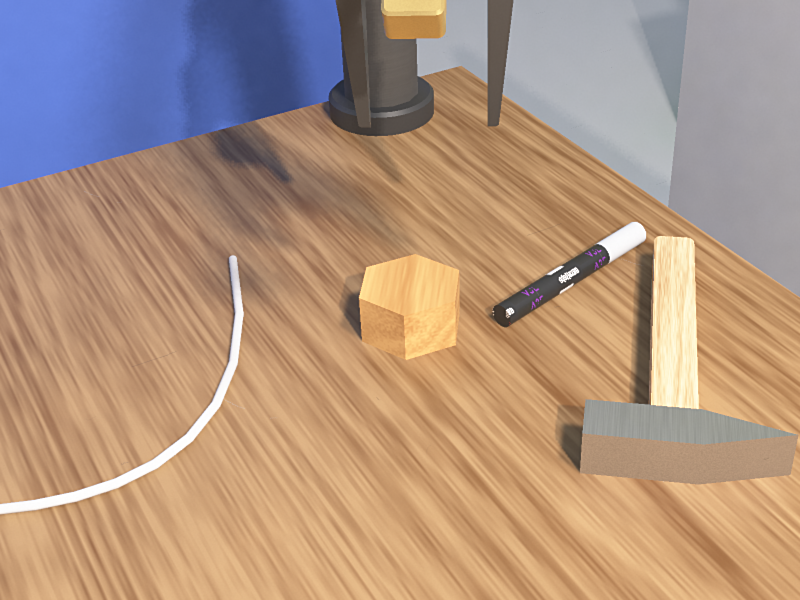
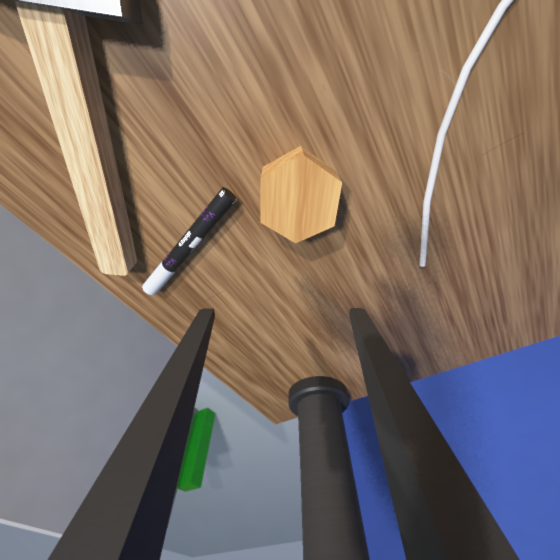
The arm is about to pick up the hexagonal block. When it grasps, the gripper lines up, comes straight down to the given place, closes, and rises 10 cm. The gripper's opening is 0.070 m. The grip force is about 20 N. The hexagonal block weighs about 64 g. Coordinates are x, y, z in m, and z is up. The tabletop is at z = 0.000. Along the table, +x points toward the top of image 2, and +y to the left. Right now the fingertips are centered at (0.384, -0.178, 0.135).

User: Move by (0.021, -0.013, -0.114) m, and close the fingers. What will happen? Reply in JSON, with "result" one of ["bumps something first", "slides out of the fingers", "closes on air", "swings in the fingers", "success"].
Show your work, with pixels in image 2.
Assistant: Open fingertips: (254, 197) and (340, 196)
Their height above the table: 0.021 m
Way in: clear.
The fingers overlap it by 0.013 m from their tips.
Width at the pads: 0.060 m
Once gripped, the pads press on it head-on.
Weight: about 64 g
Center of mass: (298, 195), 0.001 m horizontally from the middle of where it's gripped
The pads can hold that.
Answer: {"result": "success"}
